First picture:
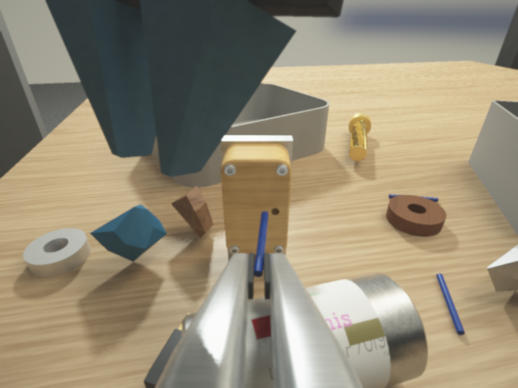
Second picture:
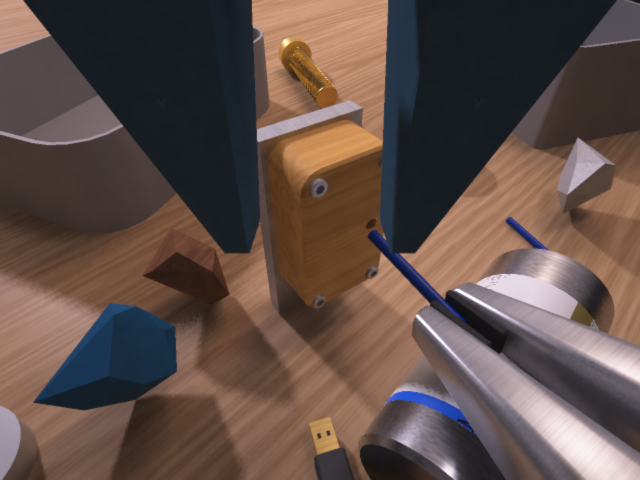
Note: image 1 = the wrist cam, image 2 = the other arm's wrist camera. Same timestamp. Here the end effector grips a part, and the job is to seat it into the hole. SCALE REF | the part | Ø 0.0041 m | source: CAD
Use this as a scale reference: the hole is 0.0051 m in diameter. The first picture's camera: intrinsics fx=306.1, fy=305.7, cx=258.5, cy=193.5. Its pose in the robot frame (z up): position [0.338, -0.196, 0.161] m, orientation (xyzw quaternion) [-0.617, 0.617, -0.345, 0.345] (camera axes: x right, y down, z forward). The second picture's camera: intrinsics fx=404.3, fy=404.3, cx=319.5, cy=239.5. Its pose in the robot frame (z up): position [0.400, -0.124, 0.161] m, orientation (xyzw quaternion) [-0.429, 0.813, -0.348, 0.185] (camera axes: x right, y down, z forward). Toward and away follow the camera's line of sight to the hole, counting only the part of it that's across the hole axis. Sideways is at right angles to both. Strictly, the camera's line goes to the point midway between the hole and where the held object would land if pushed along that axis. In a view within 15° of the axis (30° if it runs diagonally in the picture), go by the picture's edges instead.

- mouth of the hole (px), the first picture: [275, 211]
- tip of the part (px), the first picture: [264, 214]
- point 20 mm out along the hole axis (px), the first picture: [276, 233]
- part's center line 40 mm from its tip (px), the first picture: [259, 265]
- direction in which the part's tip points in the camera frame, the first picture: [0.08, -0.53, 0.85]
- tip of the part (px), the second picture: [372, 234]
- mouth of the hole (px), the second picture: [371, 224]
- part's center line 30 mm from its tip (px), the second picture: [427, 291]
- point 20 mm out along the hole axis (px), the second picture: [407, 255]
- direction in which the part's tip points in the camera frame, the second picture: [-0.49, -0.60, 0.63]
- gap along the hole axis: 8 mm
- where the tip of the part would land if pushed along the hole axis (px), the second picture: [359, 223]
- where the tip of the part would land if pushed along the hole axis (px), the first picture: [264, 206]
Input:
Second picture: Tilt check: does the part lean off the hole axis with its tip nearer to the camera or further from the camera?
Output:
further
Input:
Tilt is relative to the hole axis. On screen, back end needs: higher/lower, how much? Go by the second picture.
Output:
Higher, 4°
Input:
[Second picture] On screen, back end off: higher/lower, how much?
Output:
Lower, 4°
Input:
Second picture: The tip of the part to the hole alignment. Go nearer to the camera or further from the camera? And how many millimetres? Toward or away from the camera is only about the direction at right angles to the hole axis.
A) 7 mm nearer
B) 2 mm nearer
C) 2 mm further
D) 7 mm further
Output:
D
